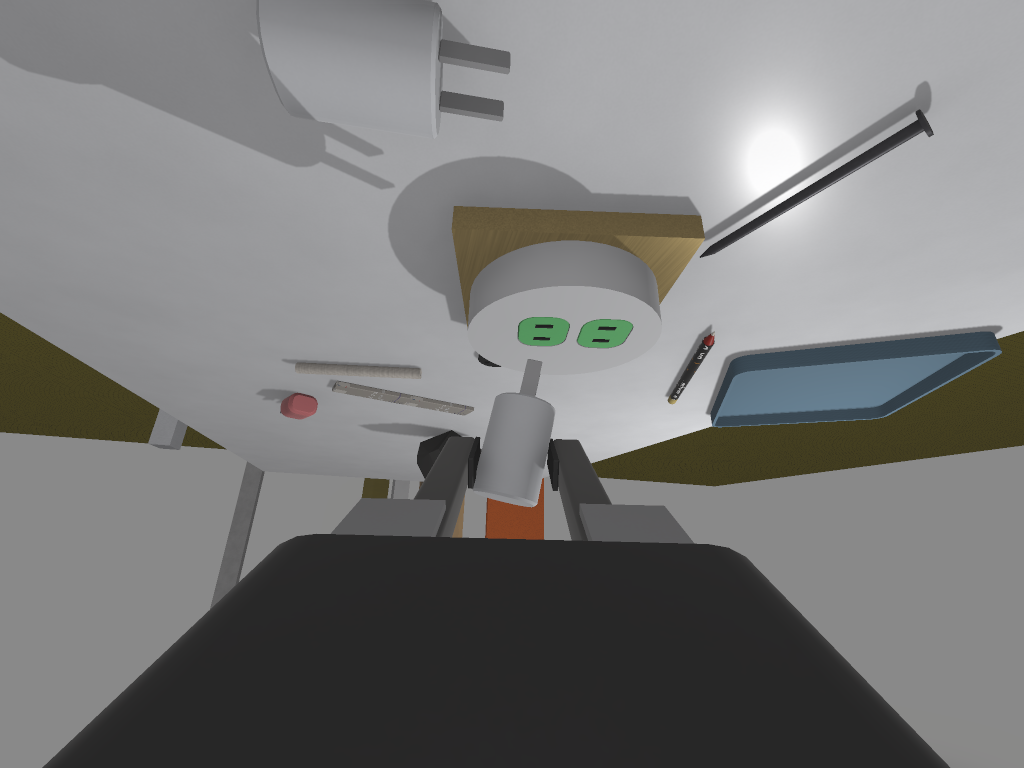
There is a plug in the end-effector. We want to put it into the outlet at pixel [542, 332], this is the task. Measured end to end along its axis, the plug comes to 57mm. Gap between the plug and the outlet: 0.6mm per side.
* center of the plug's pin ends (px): [534, 366]
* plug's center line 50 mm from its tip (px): [507, 482]
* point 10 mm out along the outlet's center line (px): [542, 351]
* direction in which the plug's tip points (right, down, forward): [0.22, -0.91, 0.34]
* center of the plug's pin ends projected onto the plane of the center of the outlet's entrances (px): [534, 318]
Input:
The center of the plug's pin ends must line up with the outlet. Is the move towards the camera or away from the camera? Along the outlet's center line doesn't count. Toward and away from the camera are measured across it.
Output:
away
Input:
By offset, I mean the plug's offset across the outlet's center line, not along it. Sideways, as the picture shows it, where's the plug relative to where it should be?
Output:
Too far left
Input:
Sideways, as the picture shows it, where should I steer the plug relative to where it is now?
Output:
Further right
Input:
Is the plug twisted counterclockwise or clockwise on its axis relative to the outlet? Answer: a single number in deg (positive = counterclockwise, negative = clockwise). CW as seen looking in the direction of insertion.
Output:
1.4
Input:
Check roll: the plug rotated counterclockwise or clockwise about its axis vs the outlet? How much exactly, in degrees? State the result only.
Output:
counterclockwise, 1.4°
